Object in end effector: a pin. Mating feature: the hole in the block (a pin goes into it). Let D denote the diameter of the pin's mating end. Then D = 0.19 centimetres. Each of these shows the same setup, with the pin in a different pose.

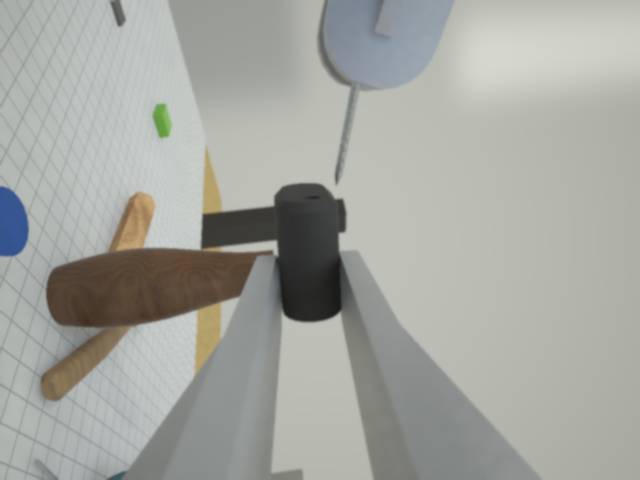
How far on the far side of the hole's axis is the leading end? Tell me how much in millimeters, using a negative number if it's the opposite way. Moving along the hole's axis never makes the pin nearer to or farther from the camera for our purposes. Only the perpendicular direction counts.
+0.2
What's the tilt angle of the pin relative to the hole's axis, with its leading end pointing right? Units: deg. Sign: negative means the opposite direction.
-11
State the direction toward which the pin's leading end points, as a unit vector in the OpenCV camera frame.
[-0.14, 0.77, 0.63]

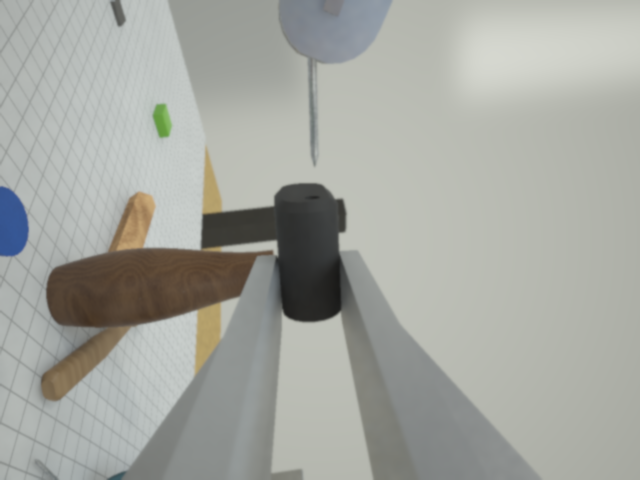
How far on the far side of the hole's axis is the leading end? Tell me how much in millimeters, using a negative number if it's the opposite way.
+0.1
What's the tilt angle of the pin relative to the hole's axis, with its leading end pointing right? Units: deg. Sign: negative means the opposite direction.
-1
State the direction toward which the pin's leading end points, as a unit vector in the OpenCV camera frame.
[0.02, 0.88, 0.47]

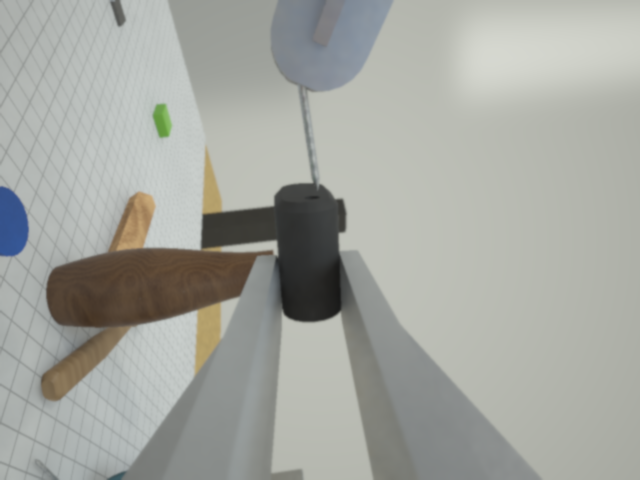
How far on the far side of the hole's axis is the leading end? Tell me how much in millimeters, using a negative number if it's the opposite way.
+0.1
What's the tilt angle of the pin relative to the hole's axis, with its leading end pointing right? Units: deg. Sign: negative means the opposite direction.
+5
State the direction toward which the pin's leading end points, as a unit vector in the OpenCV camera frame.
[0.14, 0.91, 0.40]

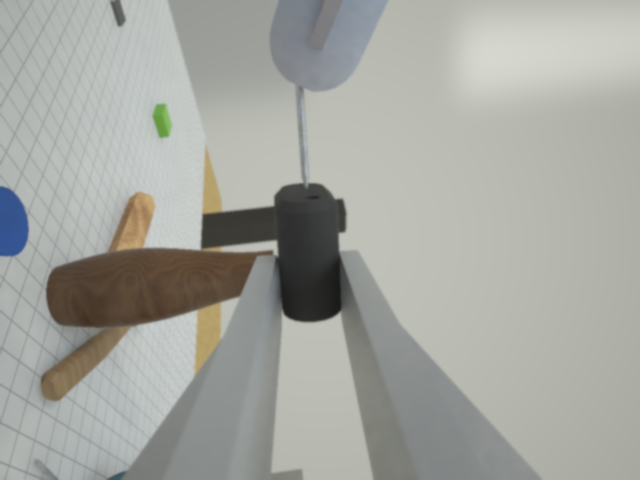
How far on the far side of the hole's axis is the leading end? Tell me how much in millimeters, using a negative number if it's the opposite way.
+0.7
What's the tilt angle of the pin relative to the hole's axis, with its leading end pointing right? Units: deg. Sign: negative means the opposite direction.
+1
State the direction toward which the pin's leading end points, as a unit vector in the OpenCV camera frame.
[0.06, 0.98, 0.21]

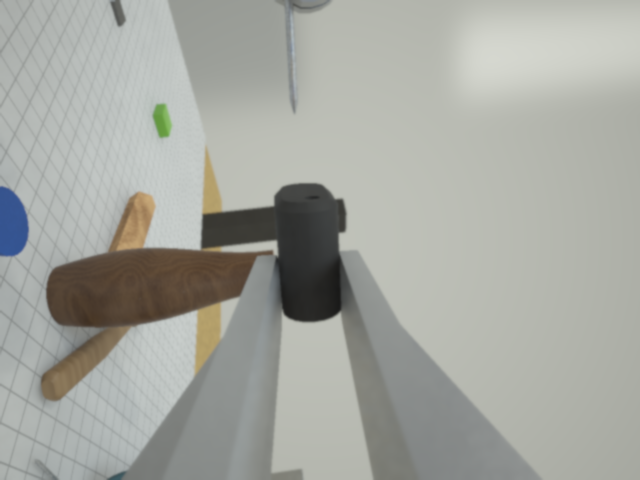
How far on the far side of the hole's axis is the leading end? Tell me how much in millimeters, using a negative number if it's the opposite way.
+3.5
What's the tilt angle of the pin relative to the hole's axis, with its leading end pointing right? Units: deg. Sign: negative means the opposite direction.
0
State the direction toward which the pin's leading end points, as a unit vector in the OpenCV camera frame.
[0.04, 0.96, 0.28]

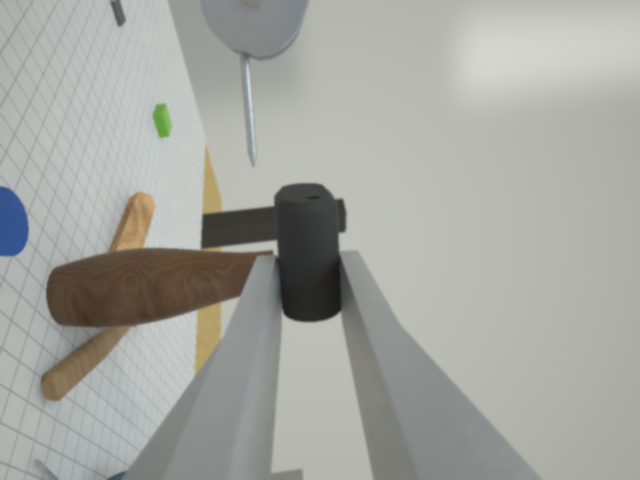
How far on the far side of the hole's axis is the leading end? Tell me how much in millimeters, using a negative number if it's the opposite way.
-9.5
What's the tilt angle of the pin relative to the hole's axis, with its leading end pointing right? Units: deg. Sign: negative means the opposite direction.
0
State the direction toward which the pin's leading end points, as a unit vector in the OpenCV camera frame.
[0.08, 1.00, 0.05]

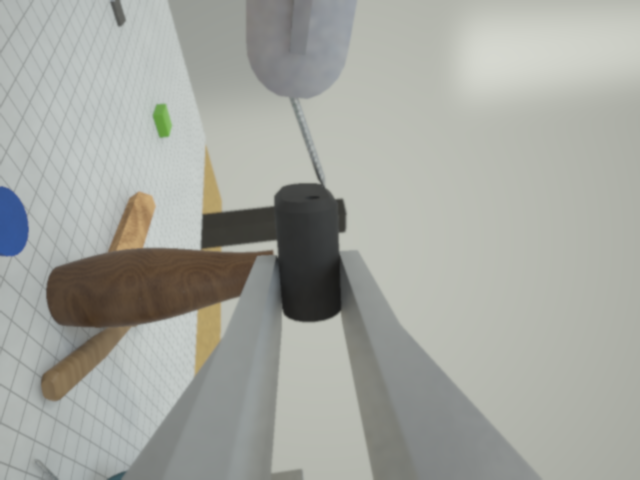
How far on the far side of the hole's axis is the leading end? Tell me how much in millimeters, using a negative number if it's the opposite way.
+1.9
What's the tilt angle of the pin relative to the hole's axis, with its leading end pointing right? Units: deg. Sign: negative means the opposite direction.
+15
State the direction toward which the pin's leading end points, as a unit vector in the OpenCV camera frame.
[0.31, 0.82, 0.48]

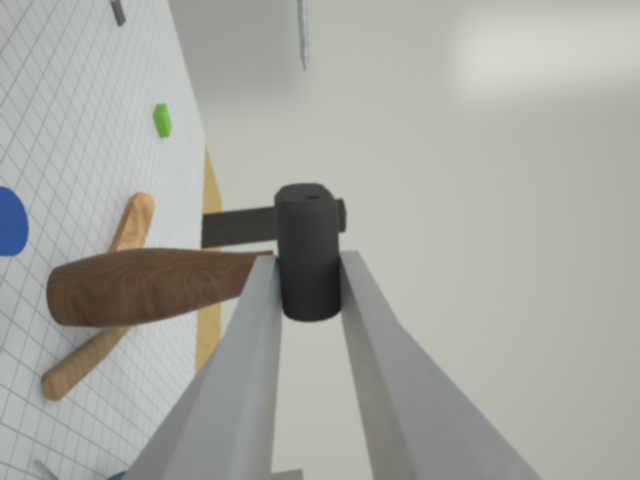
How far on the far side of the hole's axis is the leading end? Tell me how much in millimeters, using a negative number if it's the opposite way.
0.0
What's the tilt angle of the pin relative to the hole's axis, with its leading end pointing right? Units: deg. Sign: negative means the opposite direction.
0
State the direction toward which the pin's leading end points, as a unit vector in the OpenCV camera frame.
[0.05, 0.95, 0.30]
